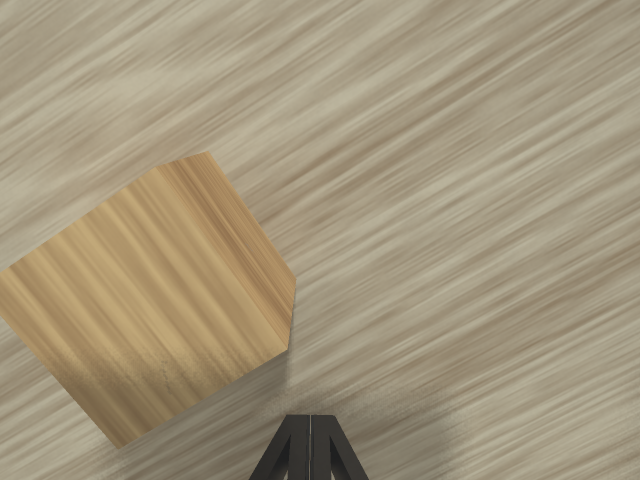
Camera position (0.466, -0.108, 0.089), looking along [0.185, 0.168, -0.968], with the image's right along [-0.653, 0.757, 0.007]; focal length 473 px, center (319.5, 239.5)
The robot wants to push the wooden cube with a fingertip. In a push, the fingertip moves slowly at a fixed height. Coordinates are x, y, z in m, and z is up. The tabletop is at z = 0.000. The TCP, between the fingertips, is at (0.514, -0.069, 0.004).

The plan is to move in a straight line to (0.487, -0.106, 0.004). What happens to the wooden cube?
It slides, and turns counterclockwise by about 35° (seen from above).

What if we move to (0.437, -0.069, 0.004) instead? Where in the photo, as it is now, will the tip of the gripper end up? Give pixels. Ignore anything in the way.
(591, 141)
